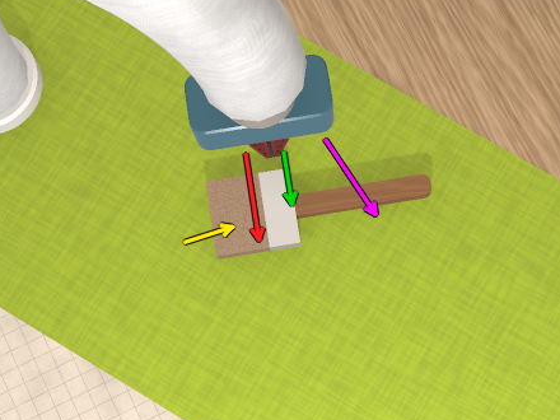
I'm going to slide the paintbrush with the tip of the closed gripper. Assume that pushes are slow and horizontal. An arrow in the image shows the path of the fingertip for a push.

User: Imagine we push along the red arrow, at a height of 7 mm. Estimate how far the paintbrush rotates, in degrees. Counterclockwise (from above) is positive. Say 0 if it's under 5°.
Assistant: 28
